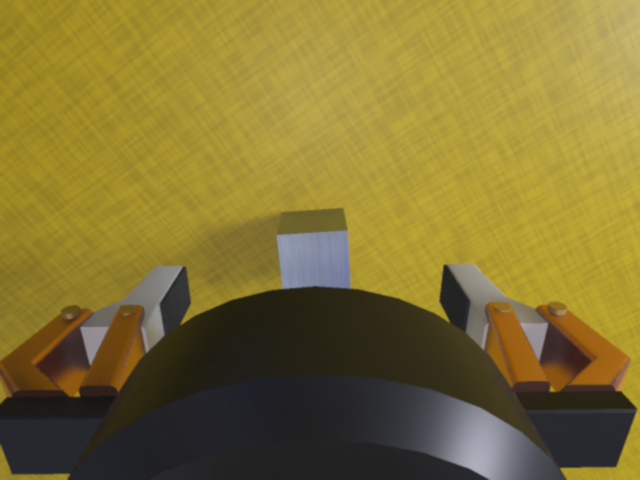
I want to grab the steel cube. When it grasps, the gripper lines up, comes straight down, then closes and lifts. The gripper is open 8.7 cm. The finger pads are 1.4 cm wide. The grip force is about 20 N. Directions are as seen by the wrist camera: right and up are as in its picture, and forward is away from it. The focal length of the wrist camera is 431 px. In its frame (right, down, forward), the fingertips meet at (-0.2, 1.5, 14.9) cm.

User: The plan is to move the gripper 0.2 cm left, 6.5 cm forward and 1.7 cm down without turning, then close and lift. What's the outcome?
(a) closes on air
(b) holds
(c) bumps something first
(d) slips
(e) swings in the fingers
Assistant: a
